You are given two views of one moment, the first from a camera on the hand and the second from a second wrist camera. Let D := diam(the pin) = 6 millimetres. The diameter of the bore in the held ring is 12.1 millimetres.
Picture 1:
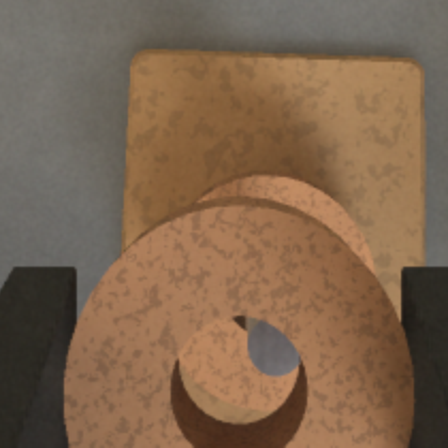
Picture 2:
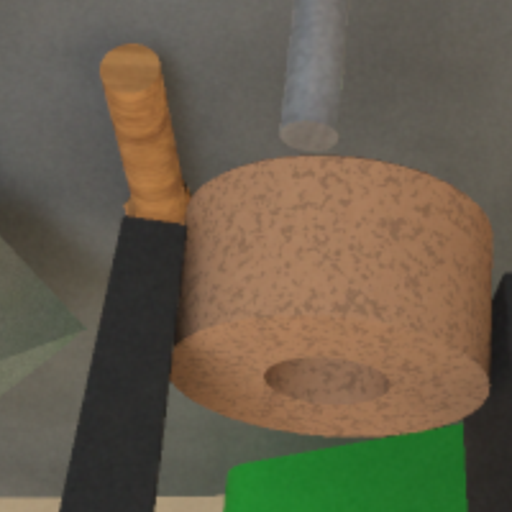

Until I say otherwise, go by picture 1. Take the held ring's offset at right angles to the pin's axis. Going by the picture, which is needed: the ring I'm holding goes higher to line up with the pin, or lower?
lower
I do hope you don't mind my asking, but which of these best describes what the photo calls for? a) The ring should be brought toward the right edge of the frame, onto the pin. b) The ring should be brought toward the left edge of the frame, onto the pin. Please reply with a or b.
a
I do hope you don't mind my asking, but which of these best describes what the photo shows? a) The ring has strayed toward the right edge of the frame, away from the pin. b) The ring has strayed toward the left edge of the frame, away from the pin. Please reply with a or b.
b
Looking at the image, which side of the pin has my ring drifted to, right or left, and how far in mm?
Left, 4 mm
